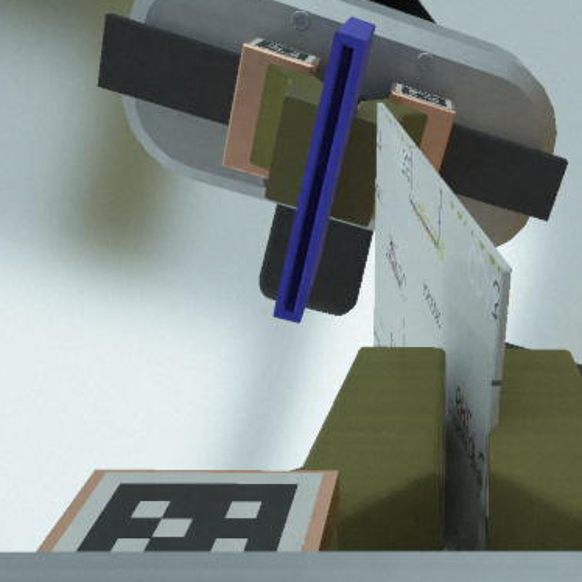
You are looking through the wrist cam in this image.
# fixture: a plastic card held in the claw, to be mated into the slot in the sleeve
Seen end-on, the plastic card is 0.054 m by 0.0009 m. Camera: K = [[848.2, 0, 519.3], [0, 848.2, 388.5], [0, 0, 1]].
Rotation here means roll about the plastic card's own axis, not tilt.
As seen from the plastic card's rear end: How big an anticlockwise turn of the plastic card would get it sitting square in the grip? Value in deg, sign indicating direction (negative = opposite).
3
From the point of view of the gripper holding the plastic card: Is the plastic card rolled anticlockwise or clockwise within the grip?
clockwise
